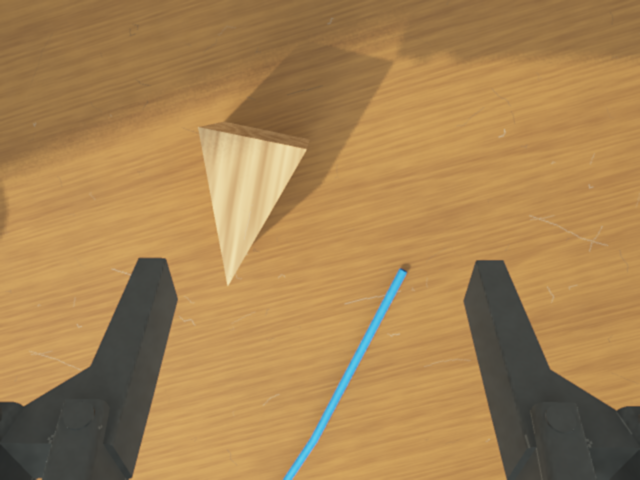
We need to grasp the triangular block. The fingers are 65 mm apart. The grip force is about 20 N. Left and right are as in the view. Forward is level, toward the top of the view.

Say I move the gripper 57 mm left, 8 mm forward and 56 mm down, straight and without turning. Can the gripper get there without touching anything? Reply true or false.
false
